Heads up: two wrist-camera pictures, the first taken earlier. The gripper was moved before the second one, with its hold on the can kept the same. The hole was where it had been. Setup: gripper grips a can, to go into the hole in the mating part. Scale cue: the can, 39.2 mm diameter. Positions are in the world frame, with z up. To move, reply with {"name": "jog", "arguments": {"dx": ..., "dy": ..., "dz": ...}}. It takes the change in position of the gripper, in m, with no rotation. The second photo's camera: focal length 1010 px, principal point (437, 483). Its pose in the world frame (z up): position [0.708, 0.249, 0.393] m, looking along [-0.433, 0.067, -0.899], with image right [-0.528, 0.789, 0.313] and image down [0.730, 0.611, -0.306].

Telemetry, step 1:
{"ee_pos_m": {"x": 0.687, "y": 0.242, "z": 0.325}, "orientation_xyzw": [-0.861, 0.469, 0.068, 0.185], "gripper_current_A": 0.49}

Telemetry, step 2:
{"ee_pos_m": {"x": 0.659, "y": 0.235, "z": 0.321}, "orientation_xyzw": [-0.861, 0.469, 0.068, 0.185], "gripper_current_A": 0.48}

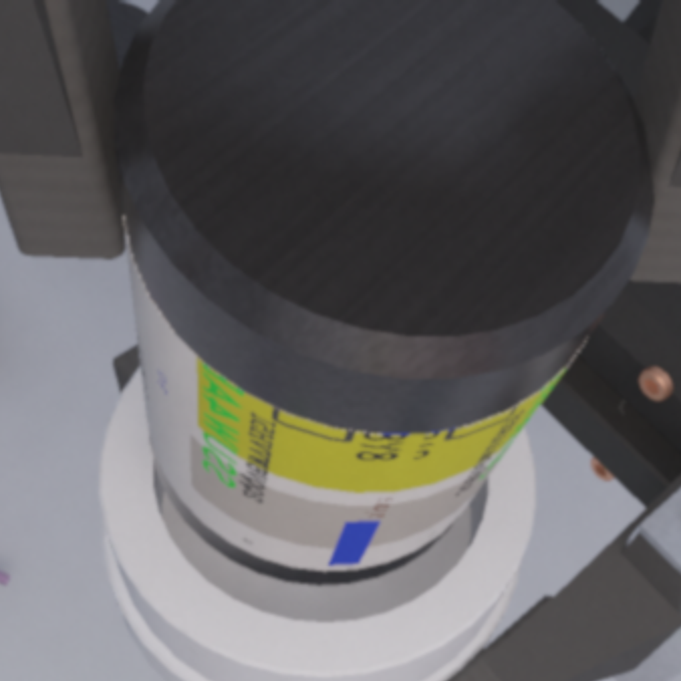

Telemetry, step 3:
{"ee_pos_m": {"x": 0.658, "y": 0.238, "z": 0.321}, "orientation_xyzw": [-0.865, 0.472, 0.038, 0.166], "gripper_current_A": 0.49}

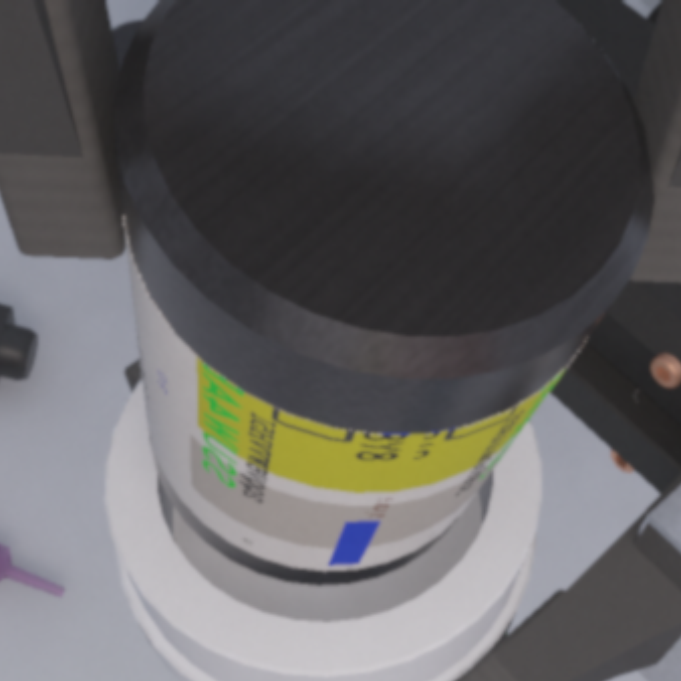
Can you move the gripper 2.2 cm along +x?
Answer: {"name": "jog", "arguments": {"dx": 0.022, "dy": 0.000, "dz": 0.000}}
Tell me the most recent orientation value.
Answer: [-0.865, 0.472, 0.038, 0.166]
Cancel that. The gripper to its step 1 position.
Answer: {"name": "jog", "arguments": {"dx": 0.029, "dy": 0.004, "dz": 0.004}}
